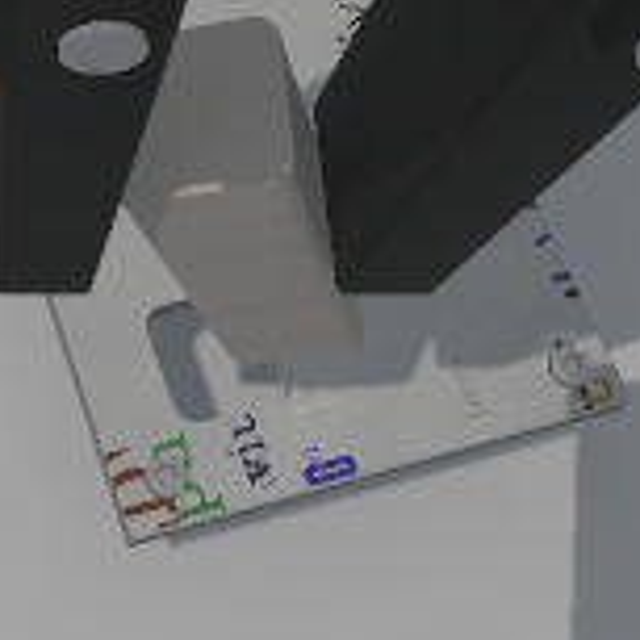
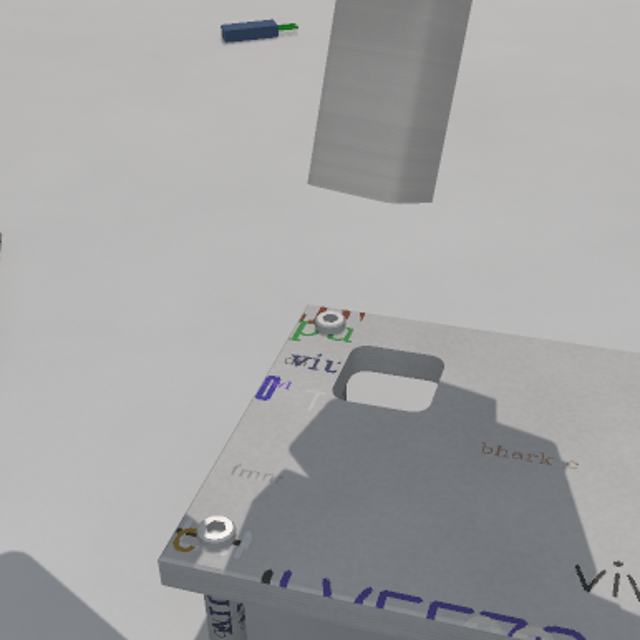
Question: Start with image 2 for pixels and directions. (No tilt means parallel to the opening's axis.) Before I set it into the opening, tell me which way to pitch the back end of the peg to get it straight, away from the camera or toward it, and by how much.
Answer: Toward the camera by 20°
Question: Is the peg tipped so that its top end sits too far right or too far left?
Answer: right
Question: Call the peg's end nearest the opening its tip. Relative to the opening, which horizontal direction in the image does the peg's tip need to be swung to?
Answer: Right
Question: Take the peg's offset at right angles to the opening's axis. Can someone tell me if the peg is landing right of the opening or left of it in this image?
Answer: It's landing left of it.
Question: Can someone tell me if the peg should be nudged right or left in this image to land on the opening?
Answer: It should be nudged right.
